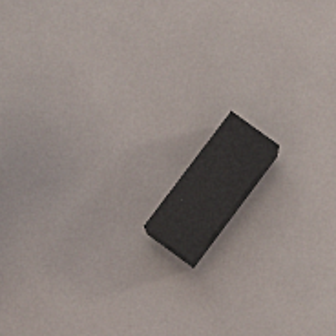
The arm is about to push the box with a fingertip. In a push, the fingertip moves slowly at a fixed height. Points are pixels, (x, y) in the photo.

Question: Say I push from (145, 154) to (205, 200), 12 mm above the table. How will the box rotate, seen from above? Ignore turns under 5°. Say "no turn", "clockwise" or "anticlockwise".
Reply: anticlockwise
